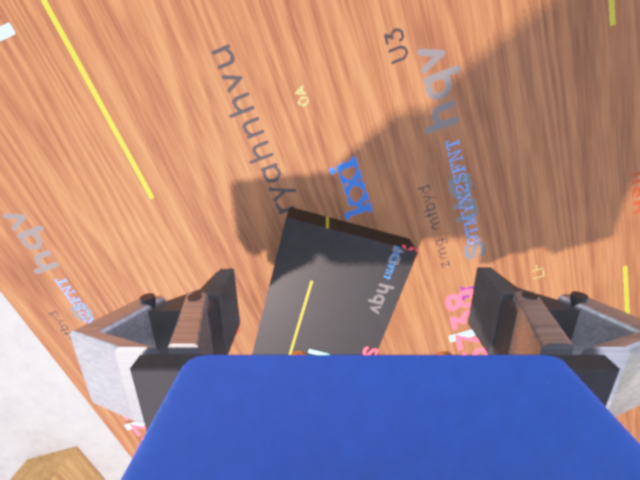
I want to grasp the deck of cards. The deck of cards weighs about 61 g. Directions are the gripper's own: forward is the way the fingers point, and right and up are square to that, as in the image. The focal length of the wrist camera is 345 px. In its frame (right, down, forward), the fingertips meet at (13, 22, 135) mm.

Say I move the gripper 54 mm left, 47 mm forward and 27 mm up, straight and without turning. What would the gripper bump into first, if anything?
The deck of cards

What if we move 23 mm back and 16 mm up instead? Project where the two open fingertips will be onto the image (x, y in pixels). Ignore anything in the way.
(215, 291) and (507, 289)

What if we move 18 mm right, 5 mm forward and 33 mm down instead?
(288, 355) and (497, 355)
